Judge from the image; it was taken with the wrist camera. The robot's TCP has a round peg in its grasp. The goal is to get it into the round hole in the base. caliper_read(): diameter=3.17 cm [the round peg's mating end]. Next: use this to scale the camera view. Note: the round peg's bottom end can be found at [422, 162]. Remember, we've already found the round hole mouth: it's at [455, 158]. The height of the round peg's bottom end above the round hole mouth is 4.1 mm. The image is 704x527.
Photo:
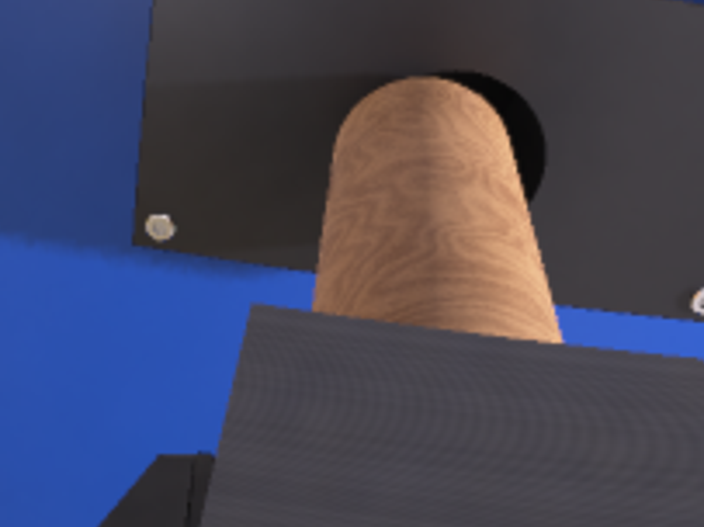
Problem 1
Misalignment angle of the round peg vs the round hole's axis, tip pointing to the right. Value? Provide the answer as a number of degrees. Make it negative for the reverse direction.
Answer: 0

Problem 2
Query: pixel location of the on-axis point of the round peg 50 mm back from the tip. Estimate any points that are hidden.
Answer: [430, 295]

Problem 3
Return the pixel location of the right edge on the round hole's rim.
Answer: [546, 149]

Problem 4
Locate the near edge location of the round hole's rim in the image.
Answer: [447, 70]

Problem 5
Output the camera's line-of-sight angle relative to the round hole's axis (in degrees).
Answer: 21 degrees

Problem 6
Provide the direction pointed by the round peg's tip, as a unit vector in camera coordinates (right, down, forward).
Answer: [-0.03, -0.32, 0.95]

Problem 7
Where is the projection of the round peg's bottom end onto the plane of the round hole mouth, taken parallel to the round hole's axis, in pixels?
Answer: [422, 154]

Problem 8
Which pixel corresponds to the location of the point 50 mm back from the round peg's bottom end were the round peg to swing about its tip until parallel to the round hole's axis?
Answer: [430, 295]
